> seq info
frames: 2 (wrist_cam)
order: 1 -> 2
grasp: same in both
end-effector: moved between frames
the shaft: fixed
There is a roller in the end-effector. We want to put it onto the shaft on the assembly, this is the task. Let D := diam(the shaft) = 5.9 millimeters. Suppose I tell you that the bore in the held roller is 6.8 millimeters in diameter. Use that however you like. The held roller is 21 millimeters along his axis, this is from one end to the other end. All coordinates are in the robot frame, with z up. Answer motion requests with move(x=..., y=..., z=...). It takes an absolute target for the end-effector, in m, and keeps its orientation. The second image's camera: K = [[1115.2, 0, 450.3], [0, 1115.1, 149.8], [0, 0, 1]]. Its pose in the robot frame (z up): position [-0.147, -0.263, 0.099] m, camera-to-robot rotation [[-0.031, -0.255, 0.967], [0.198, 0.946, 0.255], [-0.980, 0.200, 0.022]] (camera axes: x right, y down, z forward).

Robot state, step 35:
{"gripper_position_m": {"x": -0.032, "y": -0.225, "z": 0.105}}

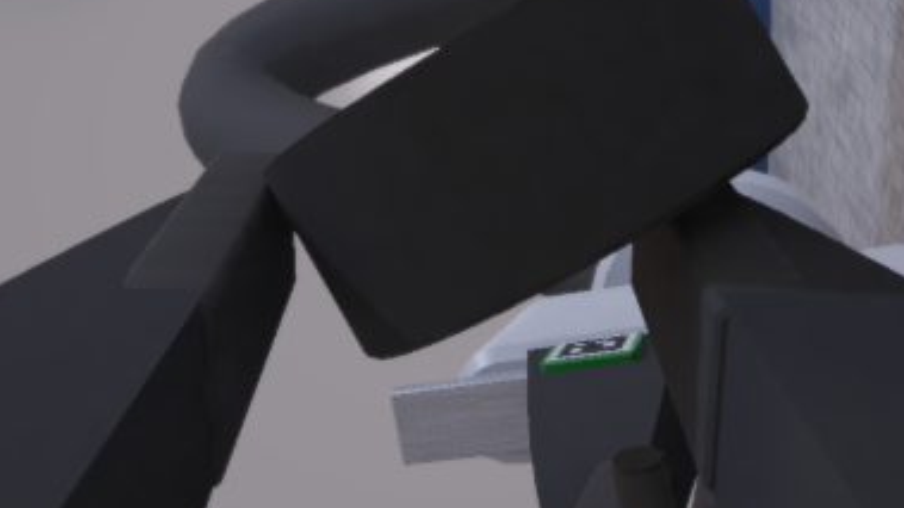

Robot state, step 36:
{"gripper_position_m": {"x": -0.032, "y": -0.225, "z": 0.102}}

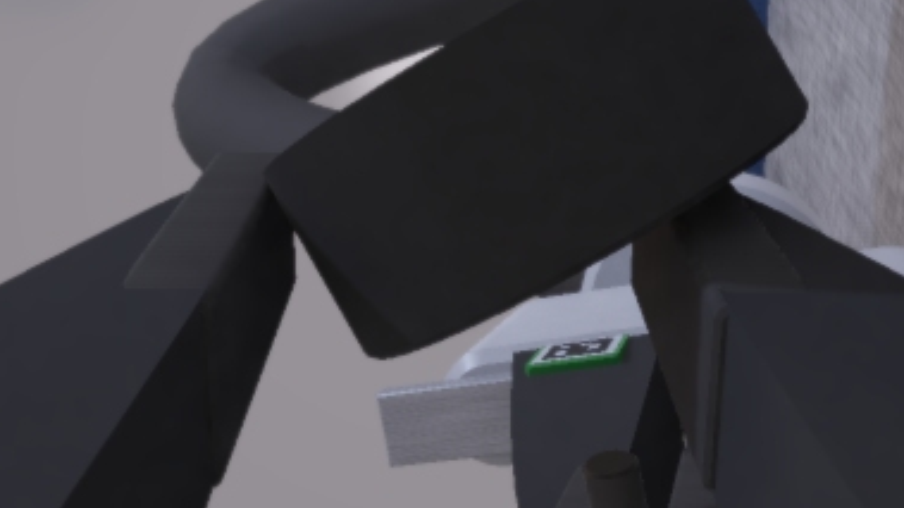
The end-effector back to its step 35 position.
move(x=-0.032, y=-0.225, z=0.105)
